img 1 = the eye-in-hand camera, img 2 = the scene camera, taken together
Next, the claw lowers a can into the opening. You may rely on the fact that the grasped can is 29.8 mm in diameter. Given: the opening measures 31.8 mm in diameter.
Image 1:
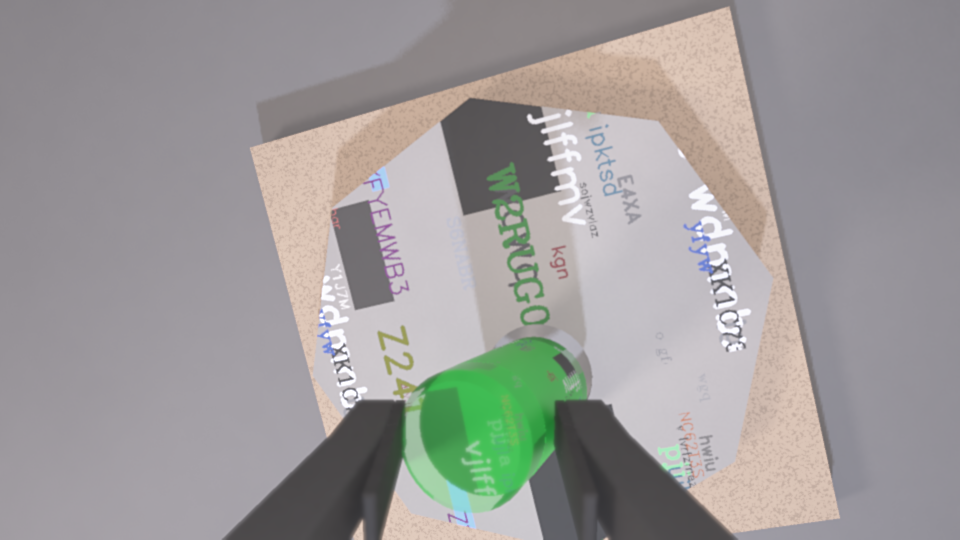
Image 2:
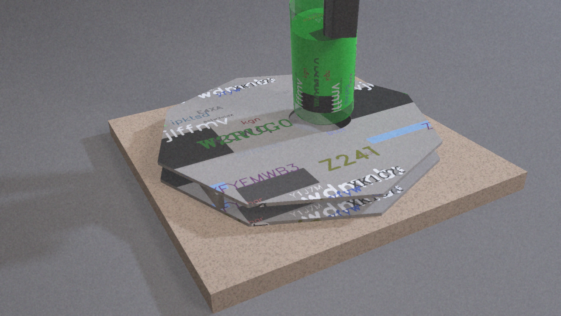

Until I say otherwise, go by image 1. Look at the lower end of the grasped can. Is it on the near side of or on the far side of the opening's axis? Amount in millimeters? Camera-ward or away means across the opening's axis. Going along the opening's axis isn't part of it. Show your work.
Image 1: leading end at (537, 386), opening at (538, 376)
Image 2: leading end at (323, 109), opening at (320, 117)
Let g be the gap along the axis, d the offset away from image 1's camera, and s the offset to the right in image 1
s ≈ 0.6 mm
In image 1 it looks 2.8 mm out along the axis: 0.28 g + 0.96 d - 0.01 s = 2.8
In image 2 it looks 4.1 mm out along the axis: 0.9 g + 0.02 d + 0.44 s = 4.1
Solving: g = 4.2 mm, d = 1.7 mm
So: Far side, 1.7 mm
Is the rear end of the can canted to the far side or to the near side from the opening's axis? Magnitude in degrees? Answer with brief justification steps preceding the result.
Leading end at (537, 386)
50 mm back along its center line: (475, 431)
If it were straight, that would be at (518, 453)
The difference has a component of 4.8 px to the near side
At about 4.41 px/mm, that's 4.8 / 4.41 = 1.1 mm
Its rear end leans asin(1.1 / 50) = 1° that way, so its leading end points to the far side
So: Near side, 1 degree
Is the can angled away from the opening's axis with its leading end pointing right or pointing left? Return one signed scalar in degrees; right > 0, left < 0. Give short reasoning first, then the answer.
Leading end at (537, 386)
50 mm back along its center line: (475, 431)
If it were straight, that would be at (518, 453)
The difference has a component of 47.3 px left
At about 4.66 px/mm, that's 47.3 / 4.66 = 10.2 mm
Its rear end leans asin(10.2 / 50) = 12° that way, so its leading end points right
So: 12
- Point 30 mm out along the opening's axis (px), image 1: (528, 408)
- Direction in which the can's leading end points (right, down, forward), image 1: [0.36, -0.02, 0.93]
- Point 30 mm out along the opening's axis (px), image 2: (320, 60)
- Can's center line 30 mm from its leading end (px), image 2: (323, 57)
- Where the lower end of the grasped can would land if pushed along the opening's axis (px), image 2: (323, 116)
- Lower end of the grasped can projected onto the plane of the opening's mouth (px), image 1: (538, 382)
